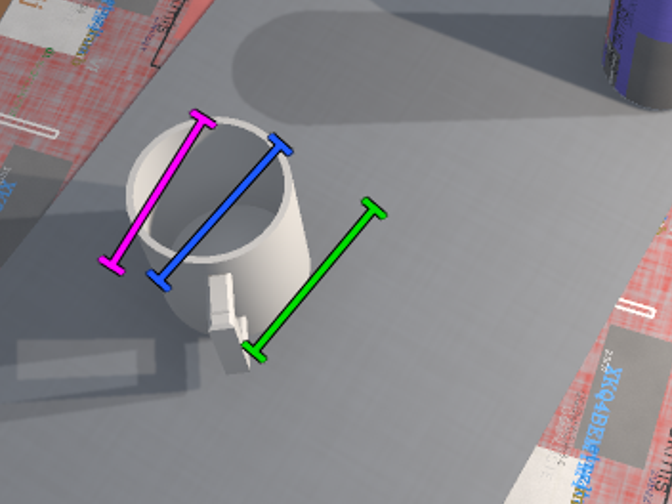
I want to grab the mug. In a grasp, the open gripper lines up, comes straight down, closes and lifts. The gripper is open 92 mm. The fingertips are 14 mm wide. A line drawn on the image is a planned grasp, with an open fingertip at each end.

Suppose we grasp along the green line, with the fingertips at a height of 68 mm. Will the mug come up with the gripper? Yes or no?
No
